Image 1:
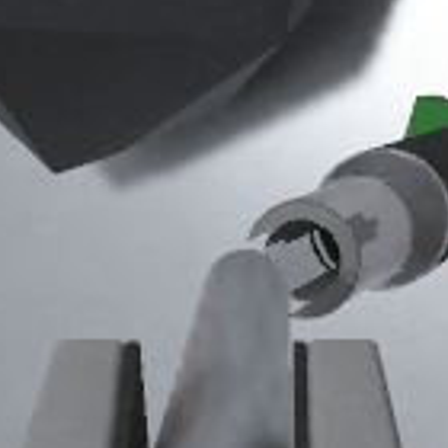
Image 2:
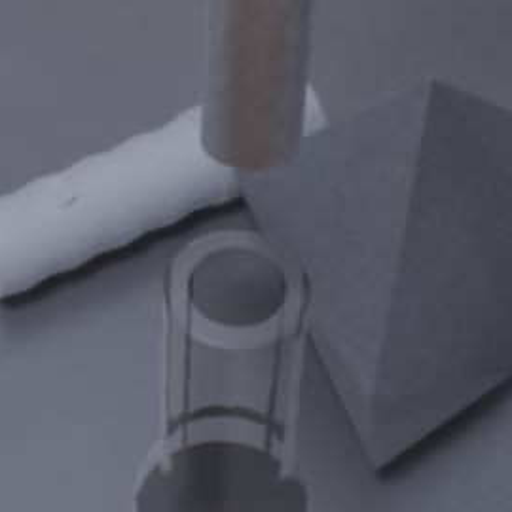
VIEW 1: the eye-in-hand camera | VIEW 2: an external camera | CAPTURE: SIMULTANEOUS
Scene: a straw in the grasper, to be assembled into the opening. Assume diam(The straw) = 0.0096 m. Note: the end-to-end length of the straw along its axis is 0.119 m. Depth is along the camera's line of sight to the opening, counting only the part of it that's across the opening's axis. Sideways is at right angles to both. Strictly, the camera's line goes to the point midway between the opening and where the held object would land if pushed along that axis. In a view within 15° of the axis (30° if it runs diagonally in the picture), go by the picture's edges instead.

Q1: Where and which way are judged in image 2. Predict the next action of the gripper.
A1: Swing the straw's rear end 16° towards the camera, pivoting on its tip. Then slide it straight in.
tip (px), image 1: (246, 291)
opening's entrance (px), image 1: (301, 260)
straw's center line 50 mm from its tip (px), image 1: (231, 398)
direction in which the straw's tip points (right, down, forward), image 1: [-0.01, -0.26, 0.97]
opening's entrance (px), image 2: (237, 286)
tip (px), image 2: (251, 141)
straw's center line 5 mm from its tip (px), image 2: (254, 95)
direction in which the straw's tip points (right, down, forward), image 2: [-0.06, 0.74, 0.67]
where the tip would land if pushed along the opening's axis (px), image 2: (241, 286)
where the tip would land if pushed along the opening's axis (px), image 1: (301, 263)
